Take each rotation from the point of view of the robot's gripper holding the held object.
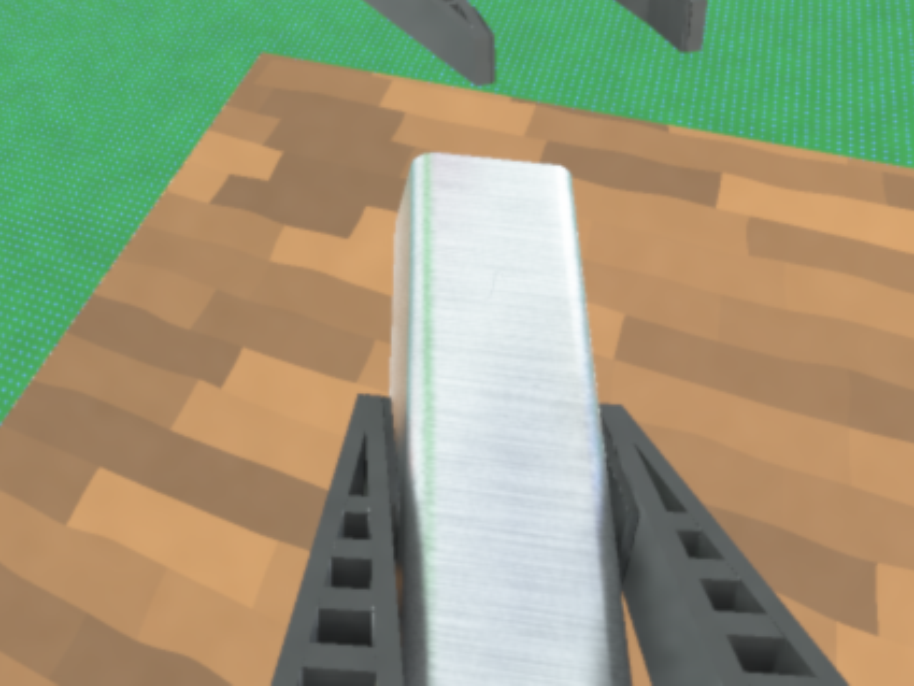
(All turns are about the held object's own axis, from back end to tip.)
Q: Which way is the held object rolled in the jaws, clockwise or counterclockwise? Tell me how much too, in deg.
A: 4° clockwise
